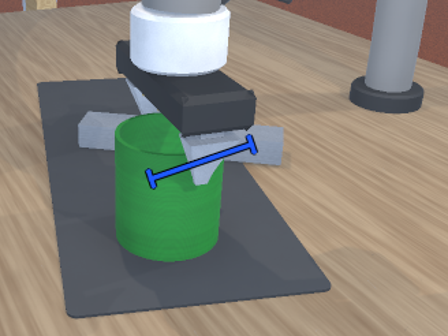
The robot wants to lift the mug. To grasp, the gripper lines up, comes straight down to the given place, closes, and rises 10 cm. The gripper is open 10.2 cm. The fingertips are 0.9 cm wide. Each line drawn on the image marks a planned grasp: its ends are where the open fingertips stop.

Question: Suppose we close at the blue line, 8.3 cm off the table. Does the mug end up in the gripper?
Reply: No.
